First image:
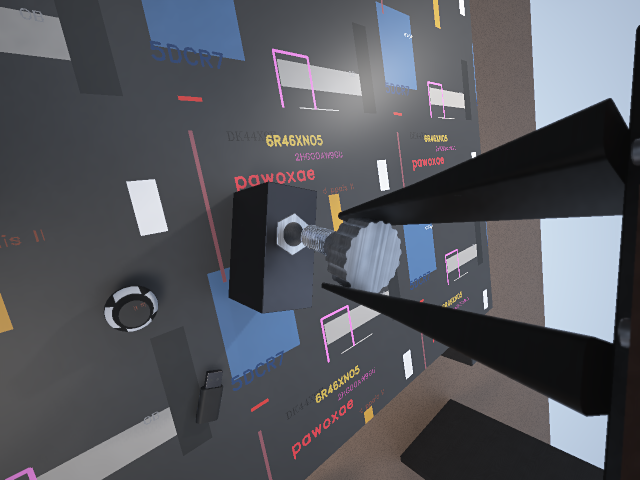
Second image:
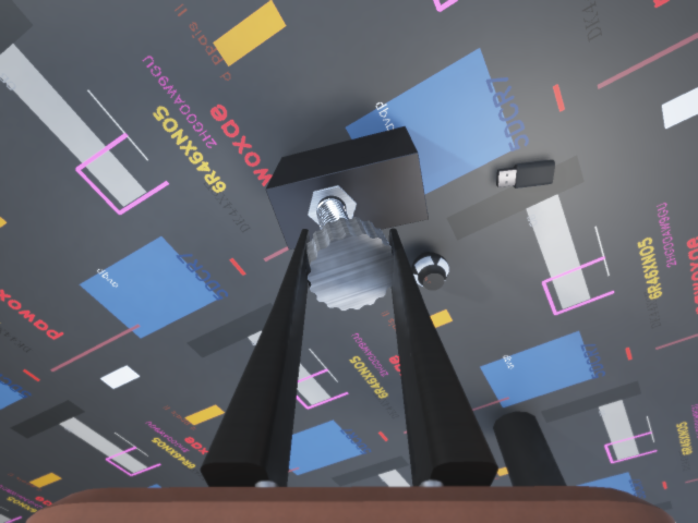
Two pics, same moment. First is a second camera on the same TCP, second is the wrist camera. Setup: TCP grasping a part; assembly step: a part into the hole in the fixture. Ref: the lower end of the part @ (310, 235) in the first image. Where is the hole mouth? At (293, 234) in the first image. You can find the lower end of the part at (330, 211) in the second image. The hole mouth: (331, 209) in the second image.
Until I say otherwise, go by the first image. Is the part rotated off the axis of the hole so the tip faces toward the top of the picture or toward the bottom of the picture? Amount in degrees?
Up, 11°

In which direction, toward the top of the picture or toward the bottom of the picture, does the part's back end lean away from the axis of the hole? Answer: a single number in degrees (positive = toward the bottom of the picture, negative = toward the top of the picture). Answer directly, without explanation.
11

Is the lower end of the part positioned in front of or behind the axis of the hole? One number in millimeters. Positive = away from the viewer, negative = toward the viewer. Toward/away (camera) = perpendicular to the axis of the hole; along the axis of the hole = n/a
4.6

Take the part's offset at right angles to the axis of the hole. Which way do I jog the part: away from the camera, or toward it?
toward
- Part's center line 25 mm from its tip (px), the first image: (331, 243)
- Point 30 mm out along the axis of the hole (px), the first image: (320, 233)
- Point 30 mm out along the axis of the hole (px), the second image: (329, 233)
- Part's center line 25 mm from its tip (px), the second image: (338, 233)
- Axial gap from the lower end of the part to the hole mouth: 13.0 mm
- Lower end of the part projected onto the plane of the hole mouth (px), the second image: (331, 201)
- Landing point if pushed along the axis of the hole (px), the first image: (299, 235)

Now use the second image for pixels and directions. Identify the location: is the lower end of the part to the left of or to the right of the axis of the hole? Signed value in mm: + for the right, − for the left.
-0.8
